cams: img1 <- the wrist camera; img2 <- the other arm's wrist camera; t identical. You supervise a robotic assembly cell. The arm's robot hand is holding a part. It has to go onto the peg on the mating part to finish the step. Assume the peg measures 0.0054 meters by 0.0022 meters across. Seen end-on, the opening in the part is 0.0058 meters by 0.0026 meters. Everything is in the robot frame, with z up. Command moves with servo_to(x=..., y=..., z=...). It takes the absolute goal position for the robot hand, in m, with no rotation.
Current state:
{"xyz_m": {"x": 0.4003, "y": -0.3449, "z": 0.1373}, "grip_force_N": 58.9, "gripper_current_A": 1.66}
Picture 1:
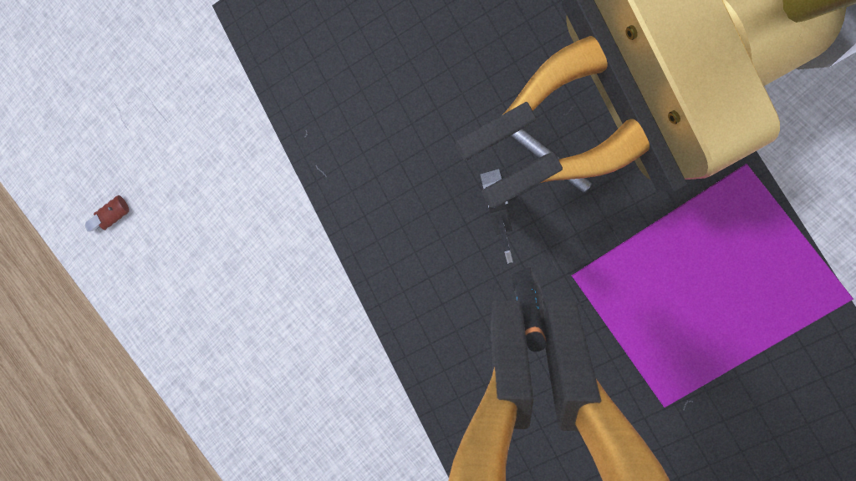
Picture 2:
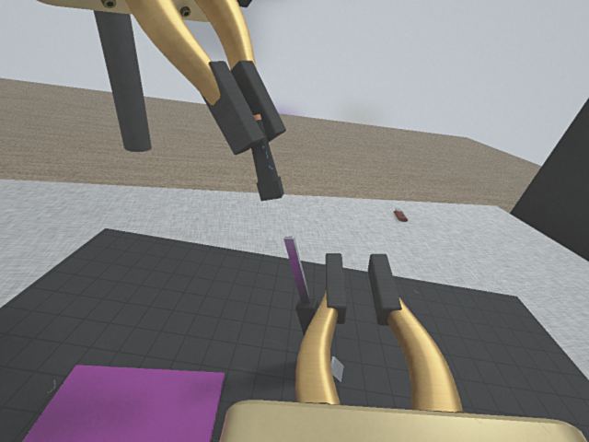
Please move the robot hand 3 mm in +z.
servo_to(x=0.4003, y=-0.3449, z=0.1403)
